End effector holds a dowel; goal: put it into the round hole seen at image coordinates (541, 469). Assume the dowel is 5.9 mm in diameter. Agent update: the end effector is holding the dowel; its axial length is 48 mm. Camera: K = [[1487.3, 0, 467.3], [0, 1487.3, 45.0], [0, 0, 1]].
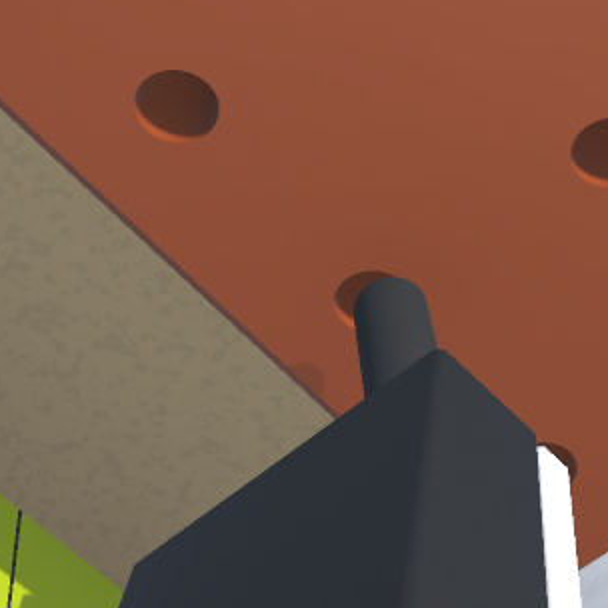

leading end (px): (390, 310)
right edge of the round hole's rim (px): (577, 467)
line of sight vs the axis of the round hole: 45 degrees
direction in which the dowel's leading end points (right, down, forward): [-0.14, -0.32, 0.94]
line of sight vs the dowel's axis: 29 degrees
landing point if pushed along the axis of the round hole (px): (391, 286)
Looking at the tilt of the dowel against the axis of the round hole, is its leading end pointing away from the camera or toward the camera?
away
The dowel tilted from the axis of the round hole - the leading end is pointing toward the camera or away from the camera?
away
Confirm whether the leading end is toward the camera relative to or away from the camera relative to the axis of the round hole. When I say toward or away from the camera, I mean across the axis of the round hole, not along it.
toward
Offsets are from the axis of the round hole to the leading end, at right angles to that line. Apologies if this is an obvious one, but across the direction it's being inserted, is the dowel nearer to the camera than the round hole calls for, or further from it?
nearer
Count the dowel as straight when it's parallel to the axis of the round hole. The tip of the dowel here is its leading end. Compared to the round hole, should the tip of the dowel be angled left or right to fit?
Right.
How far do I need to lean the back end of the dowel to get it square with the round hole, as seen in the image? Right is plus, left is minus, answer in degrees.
-7°
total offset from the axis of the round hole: 24 mm
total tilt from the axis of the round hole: 12 degrees
